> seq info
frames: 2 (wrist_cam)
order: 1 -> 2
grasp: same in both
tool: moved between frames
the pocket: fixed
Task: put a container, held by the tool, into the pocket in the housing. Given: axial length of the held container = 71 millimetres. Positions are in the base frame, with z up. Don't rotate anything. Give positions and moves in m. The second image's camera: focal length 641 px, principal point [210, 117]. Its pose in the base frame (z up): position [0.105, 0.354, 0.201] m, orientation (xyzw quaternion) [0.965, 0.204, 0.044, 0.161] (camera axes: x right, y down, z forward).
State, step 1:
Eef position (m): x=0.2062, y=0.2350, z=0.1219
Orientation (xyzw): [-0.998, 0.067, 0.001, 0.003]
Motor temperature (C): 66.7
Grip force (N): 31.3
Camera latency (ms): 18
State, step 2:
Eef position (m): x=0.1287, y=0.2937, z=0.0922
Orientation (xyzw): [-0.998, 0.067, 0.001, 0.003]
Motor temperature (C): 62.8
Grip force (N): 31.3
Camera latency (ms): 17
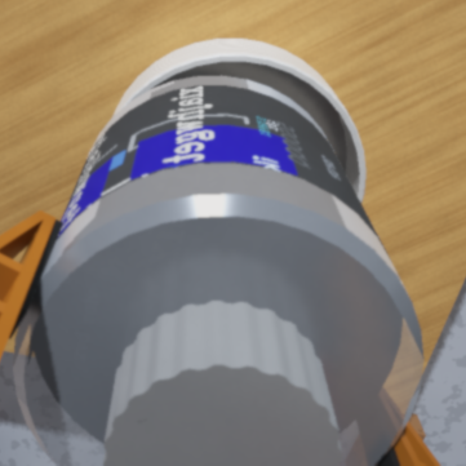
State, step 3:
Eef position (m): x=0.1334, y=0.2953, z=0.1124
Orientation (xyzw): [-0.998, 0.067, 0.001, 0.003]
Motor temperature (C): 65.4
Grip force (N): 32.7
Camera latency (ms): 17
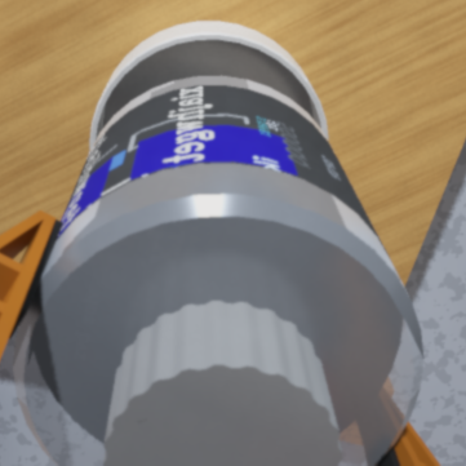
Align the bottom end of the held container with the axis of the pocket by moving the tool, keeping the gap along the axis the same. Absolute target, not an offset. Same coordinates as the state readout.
x=0.1334, y=0.2953, z=0.1124
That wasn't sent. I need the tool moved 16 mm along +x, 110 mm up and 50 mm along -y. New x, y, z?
x=0.1494, y=0.2453, z=0.2224
